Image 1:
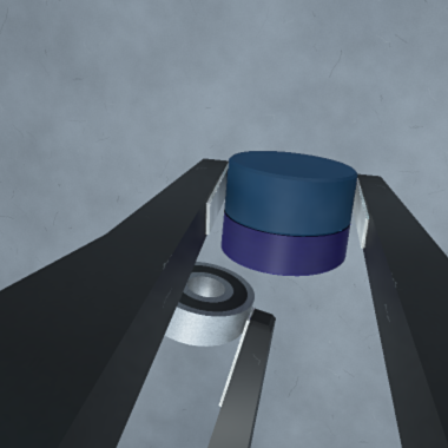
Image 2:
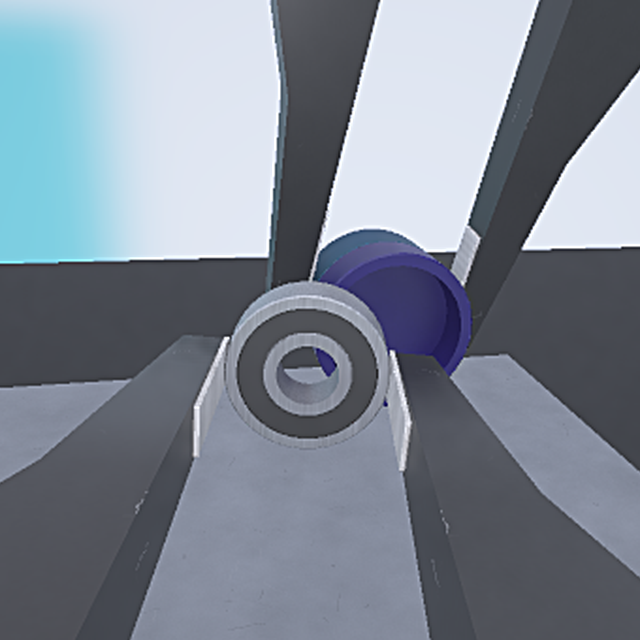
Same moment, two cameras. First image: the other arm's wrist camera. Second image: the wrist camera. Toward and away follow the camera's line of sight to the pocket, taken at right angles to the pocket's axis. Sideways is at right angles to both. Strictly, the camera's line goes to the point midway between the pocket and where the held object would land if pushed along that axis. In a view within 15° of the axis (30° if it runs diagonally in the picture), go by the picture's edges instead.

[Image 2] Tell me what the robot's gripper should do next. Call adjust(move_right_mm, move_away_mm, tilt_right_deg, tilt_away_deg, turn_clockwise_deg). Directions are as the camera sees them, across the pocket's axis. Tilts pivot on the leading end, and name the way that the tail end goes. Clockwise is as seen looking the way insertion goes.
adjust(16.6, 11.9, 9, 7, 0)
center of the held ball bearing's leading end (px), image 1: [206, 286]
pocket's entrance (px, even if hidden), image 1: [284, 248]
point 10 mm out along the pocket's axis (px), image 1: [280, 282]
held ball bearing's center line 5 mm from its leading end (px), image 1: [201, 302]
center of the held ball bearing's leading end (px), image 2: [309, 356]
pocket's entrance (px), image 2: [395, 333]
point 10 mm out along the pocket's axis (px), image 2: [410, 350]
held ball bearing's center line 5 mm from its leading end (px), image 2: [308, 366]
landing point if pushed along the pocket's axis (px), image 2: [297, 329]
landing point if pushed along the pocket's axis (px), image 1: [210, 238]

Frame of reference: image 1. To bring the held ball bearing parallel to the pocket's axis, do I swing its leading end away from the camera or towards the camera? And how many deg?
away, 2 degrees
